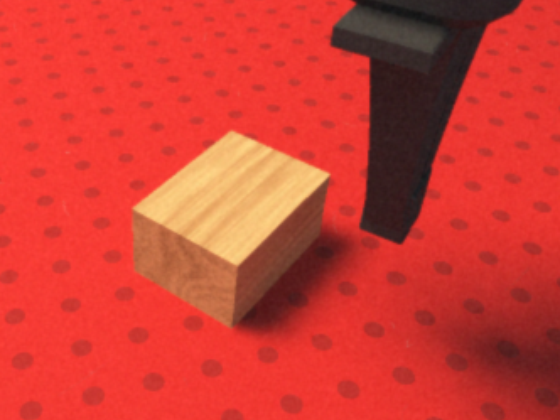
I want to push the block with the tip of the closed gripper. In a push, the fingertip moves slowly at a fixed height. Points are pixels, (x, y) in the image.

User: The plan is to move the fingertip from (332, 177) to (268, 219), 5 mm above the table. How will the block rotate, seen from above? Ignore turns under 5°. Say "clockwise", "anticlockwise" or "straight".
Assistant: straight
